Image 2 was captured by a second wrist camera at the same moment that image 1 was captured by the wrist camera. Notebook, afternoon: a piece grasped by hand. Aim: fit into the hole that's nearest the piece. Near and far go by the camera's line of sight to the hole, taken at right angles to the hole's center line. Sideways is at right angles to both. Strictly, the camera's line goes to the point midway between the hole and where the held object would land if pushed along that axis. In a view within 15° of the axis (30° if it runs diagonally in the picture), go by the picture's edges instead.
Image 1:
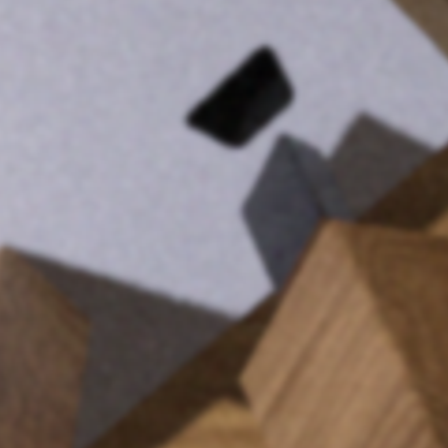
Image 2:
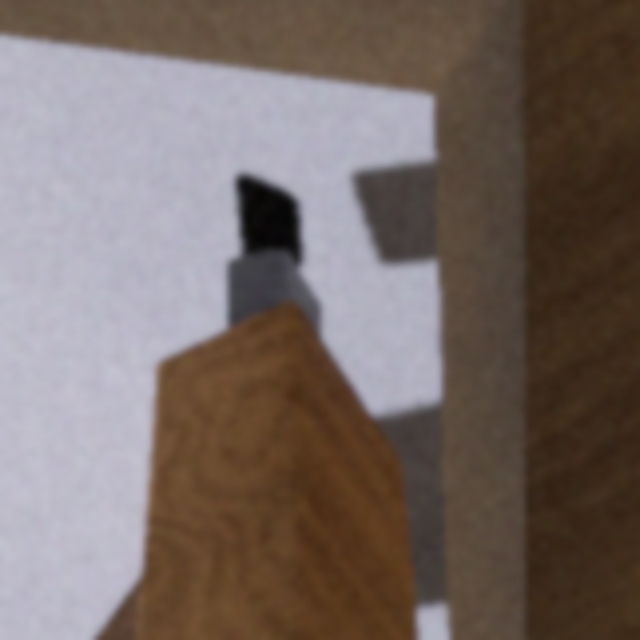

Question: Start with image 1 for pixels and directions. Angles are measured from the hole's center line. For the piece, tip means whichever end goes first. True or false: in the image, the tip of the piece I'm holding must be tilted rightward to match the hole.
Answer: True
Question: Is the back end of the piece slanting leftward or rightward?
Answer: It slants rightward.
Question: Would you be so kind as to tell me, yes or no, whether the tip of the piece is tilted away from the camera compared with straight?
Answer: No
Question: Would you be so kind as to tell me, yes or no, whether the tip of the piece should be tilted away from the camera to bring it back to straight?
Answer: Yes
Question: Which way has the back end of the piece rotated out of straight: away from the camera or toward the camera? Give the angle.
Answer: Away from the camera, 18°
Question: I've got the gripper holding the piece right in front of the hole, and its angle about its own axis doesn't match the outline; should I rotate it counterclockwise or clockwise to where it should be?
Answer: Rotate it 25° clockwise.
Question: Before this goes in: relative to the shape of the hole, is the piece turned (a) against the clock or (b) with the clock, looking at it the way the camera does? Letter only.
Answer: a
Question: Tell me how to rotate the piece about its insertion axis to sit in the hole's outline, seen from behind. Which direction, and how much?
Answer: Clockwise, 25 degrees
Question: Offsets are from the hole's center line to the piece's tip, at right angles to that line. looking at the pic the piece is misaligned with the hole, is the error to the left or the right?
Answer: to the right
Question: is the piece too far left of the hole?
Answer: no
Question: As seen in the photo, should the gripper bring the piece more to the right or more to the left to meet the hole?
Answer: It should bring it more to the left.
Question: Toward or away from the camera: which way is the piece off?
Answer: Away from the camera
